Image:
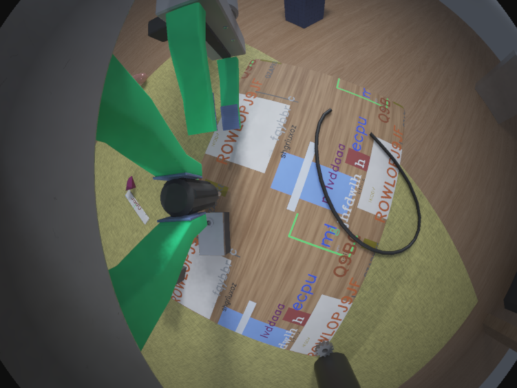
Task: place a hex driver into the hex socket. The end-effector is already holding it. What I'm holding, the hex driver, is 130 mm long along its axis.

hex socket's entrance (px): (208, 222)
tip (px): (218, 193)
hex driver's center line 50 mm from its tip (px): (208, 194)
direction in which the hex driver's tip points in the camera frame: [0.00, -0.02, 1.00]
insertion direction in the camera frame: [0.02, 0.10, 0.99]
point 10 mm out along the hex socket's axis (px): (206, 223)
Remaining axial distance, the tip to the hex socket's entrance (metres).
Unclear at this size: about 0.0020 to 0.0280 m. A closer look would settle it.
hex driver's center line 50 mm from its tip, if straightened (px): (207, 188)
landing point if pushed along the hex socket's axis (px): (220, 194)
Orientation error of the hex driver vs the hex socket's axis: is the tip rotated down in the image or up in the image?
up
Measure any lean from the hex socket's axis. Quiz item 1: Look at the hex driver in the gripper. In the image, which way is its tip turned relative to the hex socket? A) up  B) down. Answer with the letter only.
A
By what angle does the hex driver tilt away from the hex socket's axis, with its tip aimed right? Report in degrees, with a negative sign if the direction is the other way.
-1
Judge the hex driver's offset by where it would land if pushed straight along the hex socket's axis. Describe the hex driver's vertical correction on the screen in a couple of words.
Move it down
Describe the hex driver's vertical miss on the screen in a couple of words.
Too far up
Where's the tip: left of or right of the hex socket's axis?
right
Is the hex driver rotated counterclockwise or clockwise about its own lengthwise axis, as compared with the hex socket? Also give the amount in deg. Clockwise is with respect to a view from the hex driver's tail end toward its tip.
Can't tell exactly from this view: probably between 20° clockwise and 31° counterclockwise. A closer look or another angle would help.
